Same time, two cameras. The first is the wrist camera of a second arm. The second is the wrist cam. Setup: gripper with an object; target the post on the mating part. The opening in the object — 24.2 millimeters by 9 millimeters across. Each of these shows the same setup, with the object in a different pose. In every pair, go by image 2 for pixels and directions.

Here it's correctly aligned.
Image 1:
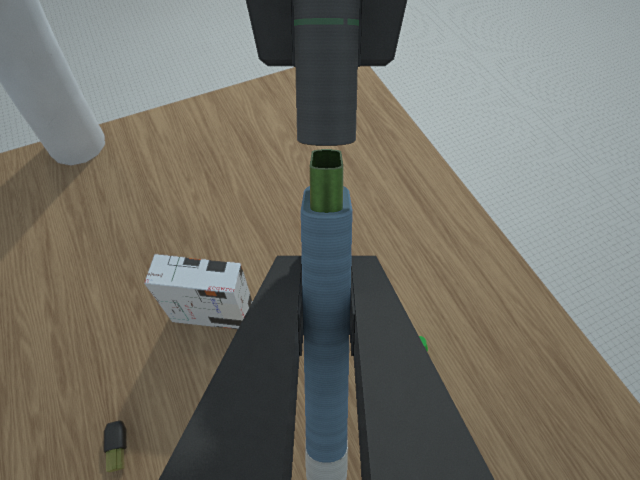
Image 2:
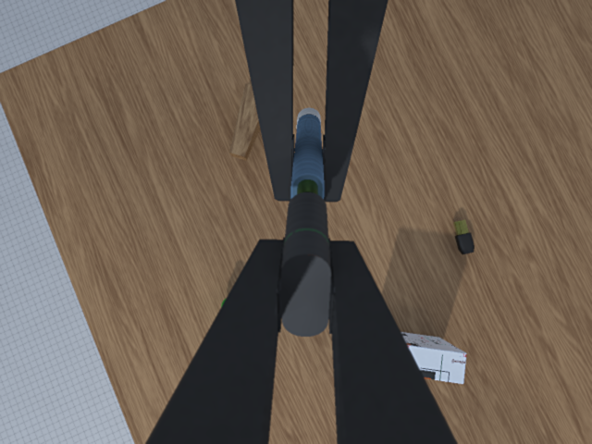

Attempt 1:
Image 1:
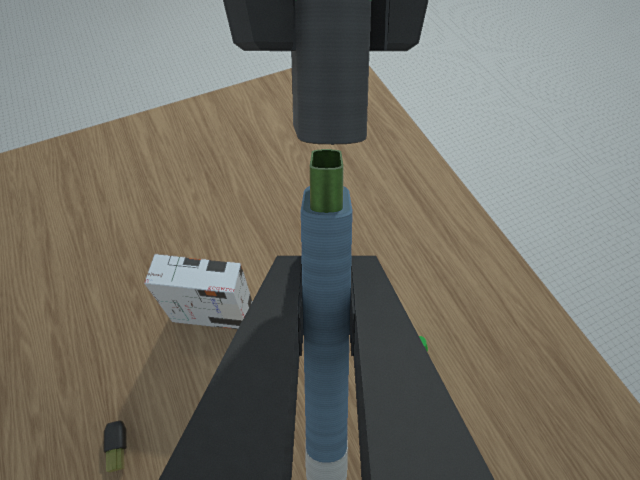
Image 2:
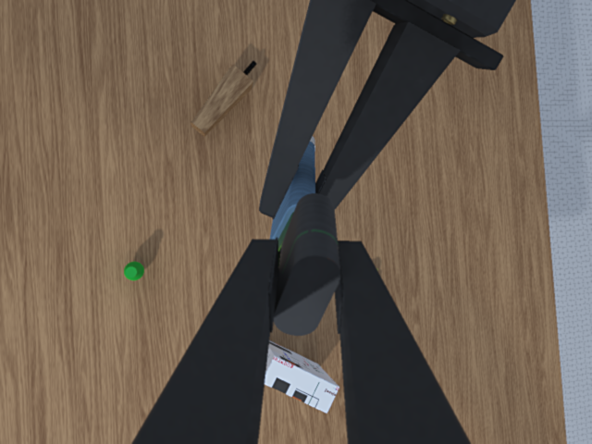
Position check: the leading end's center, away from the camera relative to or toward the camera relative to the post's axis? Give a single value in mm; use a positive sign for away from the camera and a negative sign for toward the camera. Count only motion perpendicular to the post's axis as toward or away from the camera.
-13.1
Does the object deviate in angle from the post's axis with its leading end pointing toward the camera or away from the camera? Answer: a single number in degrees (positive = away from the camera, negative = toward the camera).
0
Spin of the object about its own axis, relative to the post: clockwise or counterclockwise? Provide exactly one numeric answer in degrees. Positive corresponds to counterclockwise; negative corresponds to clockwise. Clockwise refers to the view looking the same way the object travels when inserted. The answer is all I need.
7
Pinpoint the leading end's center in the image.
(307, 229)
